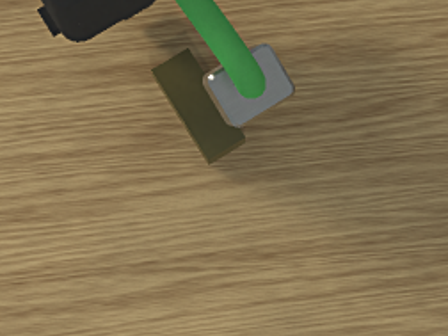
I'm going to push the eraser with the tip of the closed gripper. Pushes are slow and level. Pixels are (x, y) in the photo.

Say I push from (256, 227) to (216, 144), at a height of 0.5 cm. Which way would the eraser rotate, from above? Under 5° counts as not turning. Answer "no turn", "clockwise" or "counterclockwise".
no turn
